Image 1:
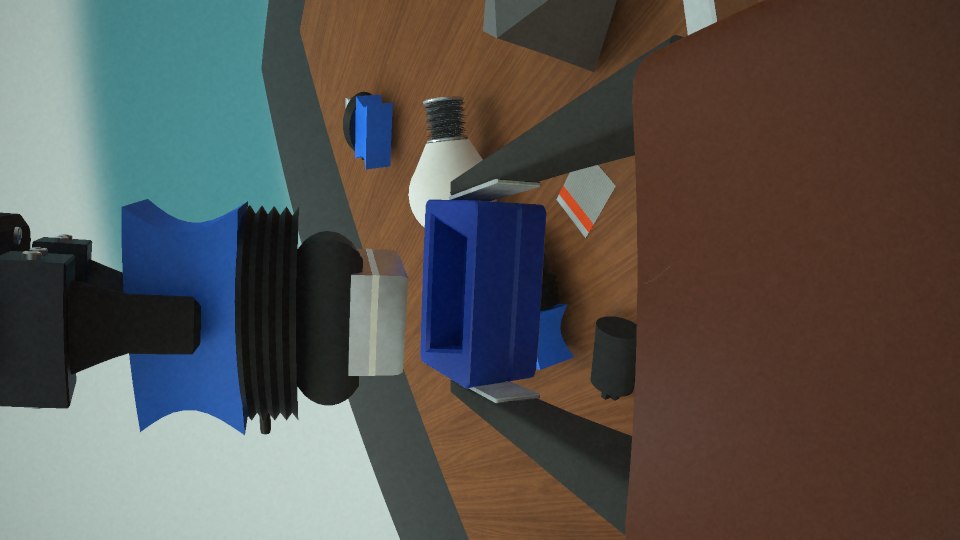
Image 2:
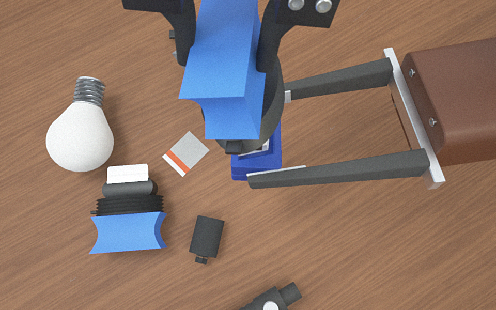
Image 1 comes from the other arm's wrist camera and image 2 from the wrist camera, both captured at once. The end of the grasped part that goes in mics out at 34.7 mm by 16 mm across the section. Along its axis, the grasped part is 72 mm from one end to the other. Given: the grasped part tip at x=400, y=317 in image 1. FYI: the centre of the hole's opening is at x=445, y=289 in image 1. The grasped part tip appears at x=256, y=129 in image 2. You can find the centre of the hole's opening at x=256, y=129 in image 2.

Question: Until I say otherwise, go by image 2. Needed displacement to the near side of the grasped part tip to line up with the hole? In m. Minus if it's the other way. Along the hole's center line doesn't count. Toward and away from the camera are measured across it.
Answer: -0.0075
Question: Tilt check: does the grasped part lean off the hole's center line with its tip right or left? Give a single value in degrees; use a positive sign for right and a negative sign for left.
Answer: 13
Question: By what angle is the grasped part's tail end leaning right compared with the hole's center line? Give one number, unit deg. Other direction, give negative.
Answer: -13
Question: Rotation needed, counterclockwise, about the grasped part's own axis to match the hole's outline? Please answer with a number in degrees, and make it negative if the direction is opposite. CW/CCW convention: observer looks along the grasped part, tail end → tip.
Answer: 5
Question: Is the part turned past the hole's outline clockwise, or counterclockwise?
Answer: clockwise
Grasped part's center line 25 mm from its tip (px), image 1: x=308, y=317
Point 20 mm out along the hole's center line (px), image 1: x=378, y=292
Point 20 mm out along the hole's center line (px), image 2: x=258, y=111
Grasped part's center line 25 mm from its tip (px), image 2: x=247, y=104
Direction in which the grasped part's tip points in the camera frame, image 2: [0.21, 0.43, 0.88]
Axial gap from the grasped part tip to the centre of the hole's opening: 0.0132 m
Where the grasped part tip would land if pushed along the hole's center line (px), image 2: x=255, y=140
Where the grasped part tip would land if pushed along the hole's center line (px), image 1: x=442, y=315
